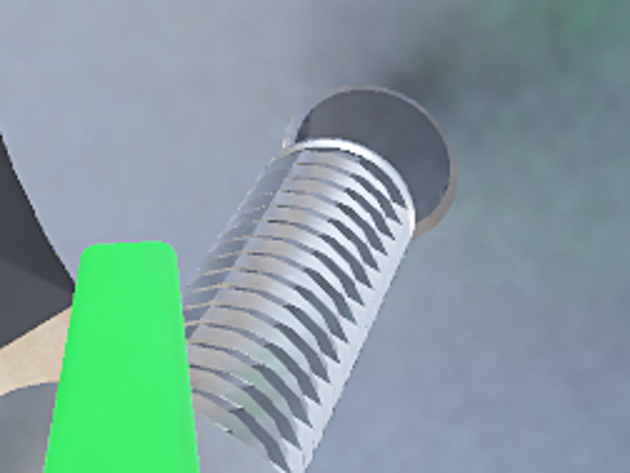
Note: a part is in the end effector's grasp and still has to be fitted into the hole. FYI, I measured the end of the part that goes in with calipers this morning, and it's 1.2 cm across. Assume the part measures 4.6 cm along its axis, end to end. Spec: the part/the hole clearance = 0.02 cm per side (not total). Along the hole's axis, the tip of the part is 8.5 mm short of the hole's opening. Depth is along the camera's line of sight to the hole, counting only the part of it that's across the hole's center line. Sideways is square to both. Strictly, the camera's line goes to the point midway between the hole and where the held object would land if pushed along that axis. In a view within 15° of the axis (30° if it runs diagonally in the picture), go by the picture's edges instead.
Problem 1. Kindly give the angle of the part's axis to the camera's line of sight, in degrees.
35°

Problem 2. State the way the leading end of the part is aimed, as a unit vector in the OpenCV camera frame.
[0.39, -0.50, 0.77]

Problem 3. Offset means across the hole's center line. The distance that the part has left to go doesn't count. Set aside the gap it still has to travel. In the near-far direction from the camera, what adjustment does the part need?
Move it farther from the camera.

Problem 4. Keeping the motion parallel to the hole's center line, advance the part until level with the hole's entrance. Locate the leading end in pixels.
x=368, y=153

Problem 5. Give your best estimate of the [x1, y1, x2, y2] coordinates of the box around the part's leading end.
[262, 136, 416, 273]

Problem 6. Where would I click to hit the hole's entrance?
x=367, y=167

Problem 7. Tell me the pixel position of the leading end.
x=337, y=206

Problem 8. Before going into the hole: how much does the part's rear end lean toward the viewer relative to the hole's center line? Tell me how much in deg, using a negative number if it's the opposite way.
-1

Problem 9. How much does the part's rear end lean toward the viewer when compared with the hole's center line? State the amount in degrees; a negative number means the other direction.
-1

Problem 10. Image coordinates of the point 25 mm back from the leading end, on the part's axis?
x=216, y=423

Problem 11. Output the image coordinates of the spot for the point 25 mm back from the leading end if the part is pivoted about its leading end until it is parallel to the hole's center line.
x=215, y=414

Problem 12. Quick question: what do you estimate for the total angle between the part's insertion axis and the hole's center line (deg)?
1°
